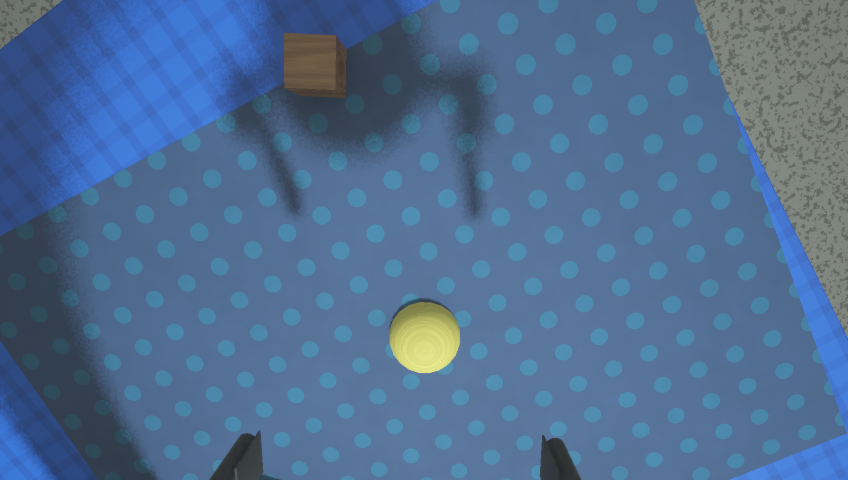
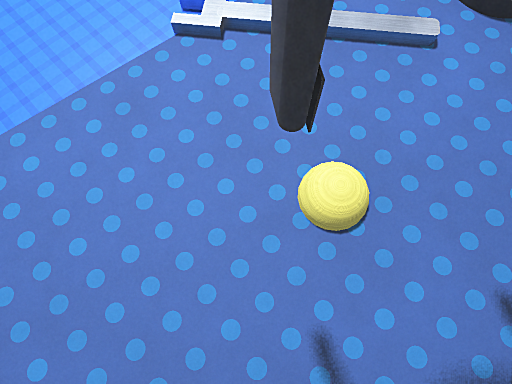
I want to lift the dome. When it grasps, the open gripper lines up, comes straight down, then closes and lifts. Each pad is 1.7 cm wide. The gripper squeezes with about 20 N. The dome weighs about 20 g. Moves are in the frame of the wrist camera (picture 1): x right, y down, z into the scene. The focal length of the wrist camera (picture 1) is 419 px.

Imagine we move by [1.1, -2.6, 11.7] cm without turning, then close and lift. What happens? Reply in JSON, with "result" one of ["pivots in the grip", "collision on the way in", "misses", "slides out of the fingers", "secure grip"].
{"result": "misses"}
